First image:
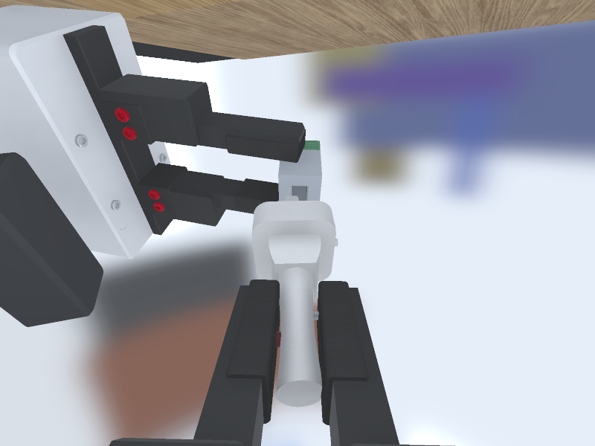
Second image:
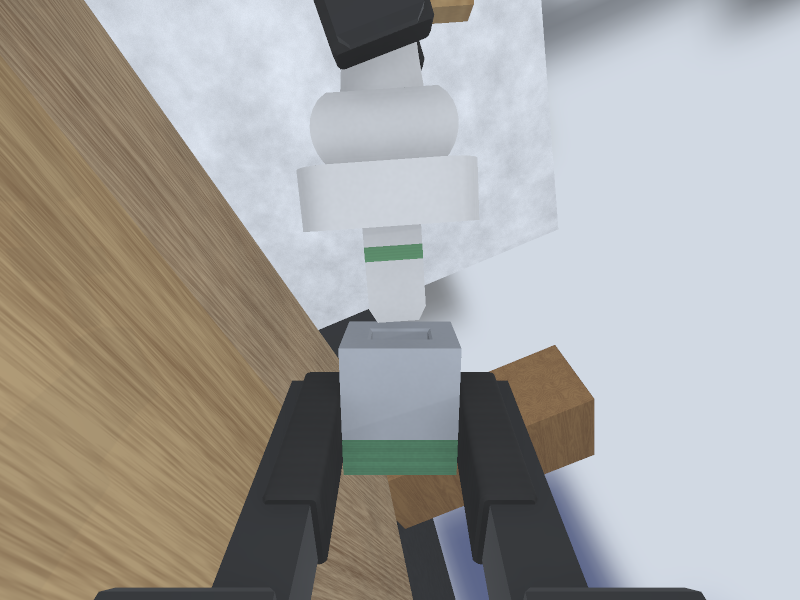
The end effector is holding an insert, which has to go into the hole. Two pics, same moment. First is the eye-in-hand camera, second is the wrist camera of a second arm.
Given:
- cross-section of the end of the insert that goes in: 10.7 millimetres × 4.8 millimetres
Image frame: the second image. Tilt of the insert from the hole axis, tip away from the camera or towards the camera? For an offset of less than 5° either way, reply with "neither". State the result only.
neither
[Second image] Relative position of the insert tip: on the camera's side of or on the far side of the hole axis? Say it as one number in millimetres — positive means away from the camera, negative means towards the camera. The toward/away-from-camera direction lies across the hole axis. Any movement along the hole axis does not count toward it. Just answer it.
-3.0
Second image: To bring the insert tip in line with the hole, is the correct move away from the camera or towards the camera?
away
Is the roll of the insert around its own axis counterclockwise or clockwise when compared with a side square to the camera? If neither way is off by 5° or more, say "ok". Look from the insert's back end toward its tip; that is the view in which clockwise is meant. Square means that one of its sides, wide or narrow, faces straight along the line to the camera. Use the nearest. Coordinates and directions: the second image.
ok
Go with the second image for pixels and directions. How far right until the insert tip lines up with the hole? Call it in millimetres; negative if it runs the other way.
0.3
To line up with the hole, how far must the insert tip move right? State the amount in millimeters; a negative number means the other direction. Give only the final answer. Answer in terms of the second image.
0.3
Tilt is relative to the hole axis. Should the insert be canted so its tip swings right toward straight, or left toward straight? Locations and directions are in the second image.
Left
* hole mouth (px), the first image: [299, 198]
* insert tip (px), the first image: [291, 203]
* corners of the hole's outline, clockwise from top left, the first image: [292, 186], [307, 187], [306, 209], [292, 208]
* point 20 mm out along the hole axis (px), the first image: [298, 233]
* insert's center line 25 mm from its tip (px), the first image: [293, 248]
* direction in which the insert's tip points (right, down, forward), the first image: [-0.04, -0.65, 0.76]
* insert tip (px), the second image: [398, 319]
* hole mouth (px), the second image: [399, 333]
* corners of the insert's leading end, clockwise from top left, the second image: [378, 318], [418, 315], [419, 319], [377, 322]
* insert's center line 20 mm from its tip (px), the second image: [390, 214]
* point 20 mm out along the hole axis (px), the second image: [399, 235]
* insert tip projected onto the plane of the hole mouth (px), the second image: [398, 338]
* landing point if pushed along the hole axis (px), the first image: [292, 197]
